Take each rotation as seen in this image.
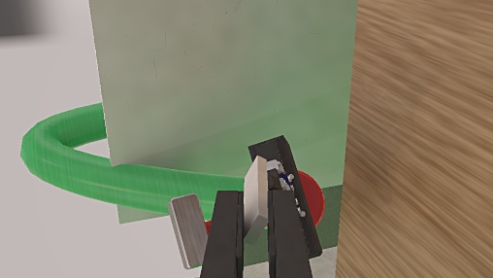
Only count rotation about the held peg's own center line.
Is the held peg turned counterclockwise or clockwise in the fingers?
Clockwise

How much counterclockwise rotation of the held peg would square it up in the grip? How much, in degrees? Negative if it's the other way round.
28
